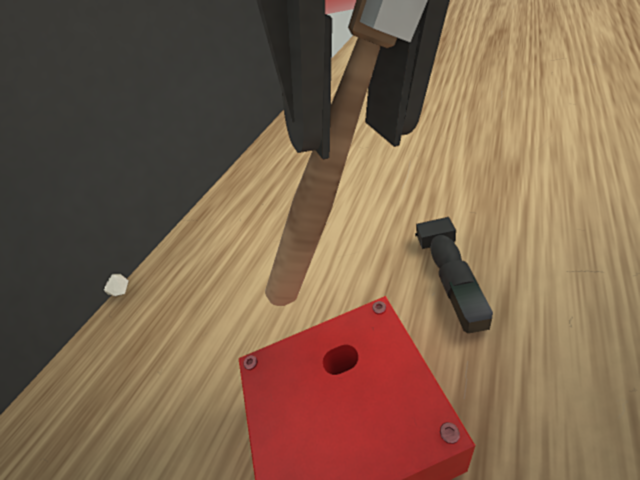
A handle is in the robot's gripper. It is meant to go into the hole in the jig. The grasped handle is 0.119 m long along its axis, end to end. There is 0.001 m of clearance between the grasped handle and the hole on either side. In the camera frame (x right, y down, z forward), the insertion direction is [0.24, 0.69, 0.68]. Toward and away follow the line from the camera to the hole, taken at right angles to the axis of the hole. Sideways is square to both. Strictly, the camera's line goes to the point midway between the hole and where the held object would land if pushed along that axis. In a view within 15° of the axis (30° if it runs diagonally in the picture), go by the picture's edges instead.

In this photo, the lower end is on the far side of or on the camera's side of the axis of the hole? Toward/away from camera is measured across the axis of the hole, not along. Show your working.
Lower end at [279, 300], hole at [340, 359]
Gap along the axis ≈ 23.1 mm
Pushed straight in, it lands at [295, 329]
Its miss has a component of 47.4 px away from the camera
Scale that way ≈ 2.1 px/mm
Offset = 47.4 / 2.1 = 22.6 mm
Answer: far side

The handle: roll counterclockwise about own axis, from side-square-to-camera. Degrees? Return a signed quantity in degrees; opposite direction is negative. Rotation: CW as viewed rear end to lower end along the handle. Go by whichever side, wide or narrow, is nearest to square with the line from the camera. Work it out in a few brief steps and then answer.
Across its lower end, its midline runs from [269, 300] to [288, 300]
Square to the camera, that would run from [269, 297] to [288, 303]
So it's rolled about 22° counterclockwise
Answer: +22

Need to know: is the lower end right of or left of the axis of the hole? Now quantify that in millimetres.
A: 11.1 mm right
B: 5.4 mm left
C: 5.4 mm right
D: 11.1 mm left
D

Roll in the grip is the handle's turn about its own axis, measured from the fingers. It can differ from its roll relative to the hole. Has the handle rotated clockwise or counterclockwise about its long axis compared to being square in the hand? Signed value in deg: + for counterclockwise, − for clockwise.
-8

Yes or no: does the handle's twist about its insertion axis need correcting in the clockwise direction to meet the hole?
No

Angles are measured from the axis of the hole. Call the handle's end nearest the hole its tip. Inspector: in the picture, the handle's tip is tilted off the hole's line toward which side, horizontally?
Left

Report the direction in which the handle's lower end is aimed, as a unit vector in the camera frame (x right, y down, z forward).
[-0.30, 0.77, 0.57]

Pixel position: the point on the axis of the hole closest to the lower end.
[327, 330]

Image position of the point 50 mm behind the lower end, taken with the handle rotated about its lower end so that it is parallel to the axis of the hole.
[224, 203]

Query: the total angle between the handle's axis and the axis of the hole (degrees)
32°
